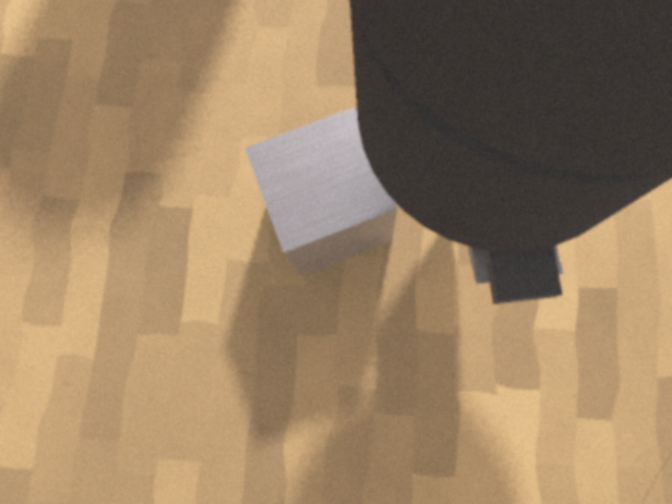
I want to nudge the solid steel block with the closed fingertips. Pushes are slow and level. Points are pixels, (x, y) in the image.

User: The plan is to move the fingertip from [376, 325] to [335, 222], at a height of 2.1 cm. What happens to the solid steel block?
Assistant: It slides along with almost no turn.
